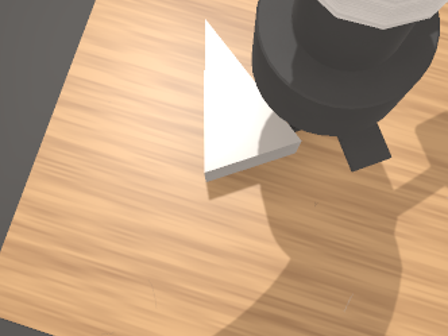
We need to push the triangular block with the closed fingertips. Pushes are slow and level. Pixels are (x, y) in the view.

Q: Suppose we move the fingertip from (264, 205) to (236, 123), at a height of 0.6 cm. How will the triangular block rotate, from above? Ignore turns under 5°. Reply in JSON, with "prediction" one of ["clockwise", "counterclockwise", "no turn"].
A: {"prediction": "no turn"}
